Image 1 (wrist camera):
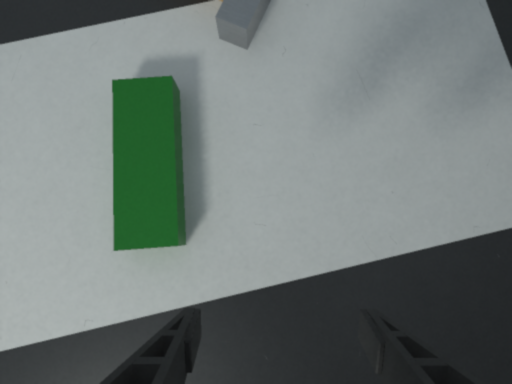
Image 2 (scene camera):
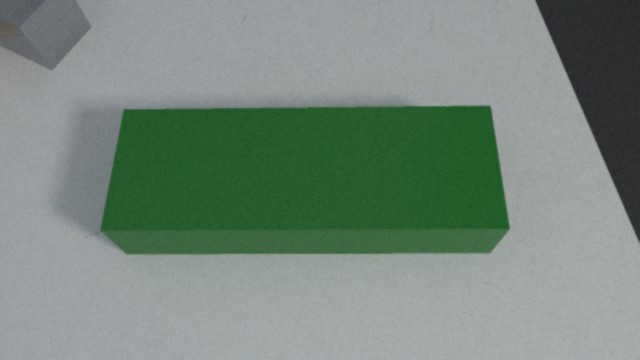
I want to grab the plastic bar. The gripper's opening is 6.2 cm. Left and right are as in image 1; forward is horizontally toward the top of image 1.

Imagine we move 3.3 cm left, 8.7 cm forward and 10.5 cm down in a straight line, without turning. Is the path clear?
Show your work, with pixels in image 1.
Path of the gripper's tip: (279, 322) to (225, 166)
Height above the table: 10.5 cm to -0.1 cm
After 11.1 cm, a finger hits the plastic bar at (176, 195).
Answer: No
